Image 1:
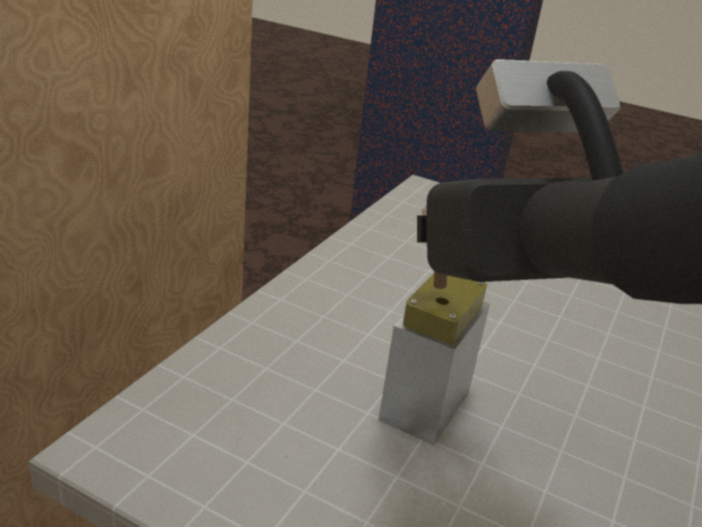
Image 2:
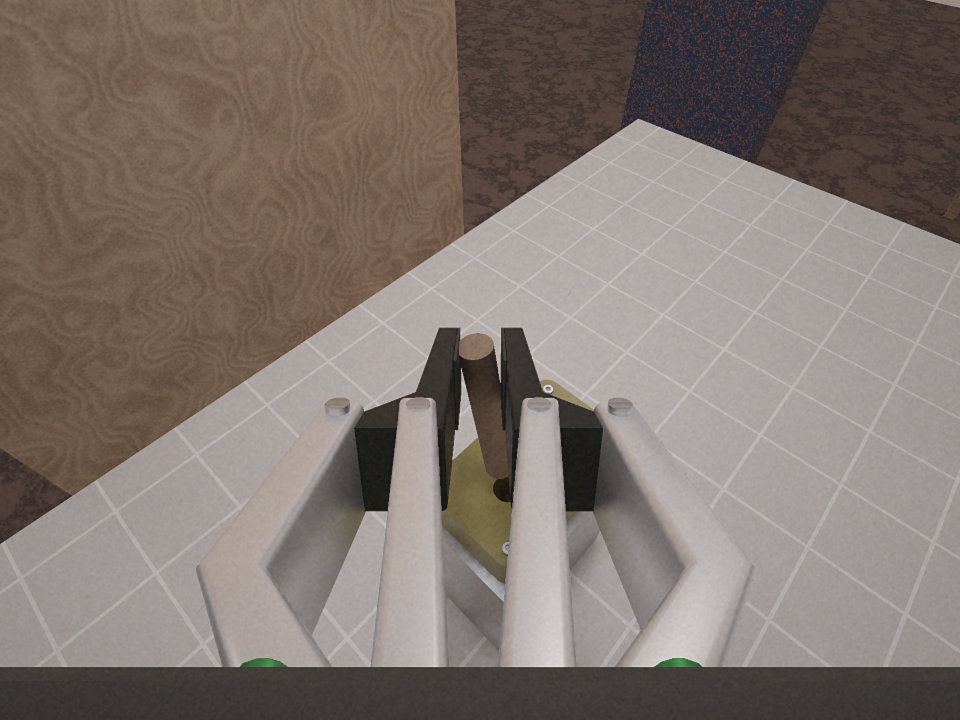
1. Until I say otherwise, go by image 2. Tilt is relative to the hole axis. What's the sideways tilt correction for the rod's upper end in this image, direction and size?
Right, 8°
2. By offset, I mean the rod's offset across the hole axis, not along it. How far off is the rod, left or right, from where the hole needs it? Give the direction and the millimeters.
3.1 mm left
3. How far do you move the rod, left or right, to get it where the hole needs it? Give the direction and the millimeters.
3.1 mm right
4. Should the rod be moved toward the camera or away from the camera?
toward the camera
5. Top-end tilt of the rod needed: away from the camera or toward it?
The top end needs tilting 4° toward the camera.
